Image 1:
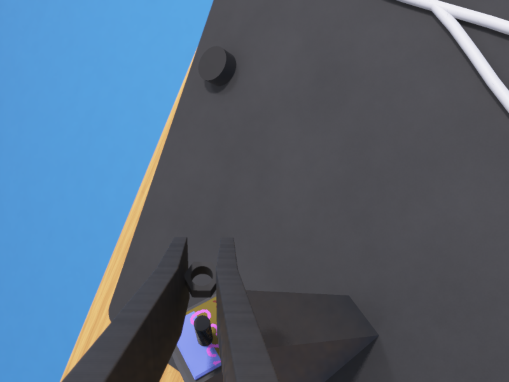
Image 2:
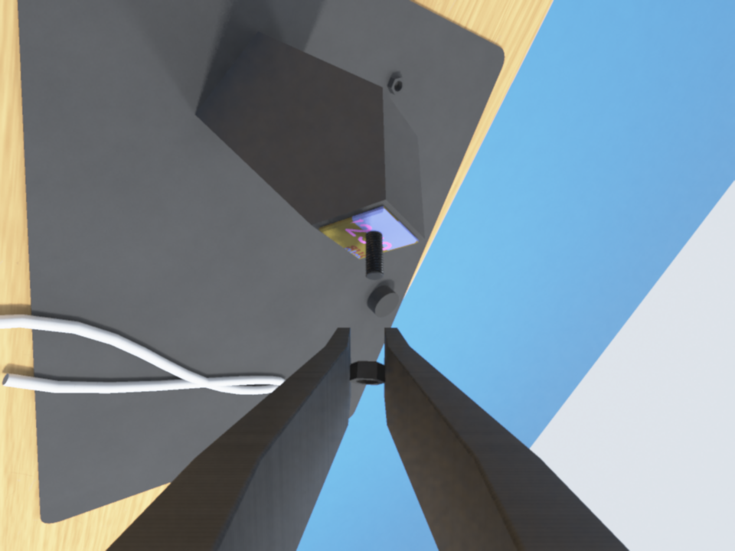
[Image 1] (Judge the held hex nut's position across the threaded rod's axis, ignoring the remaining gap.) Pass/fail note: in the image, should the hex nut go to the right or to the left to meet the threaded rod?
To the left
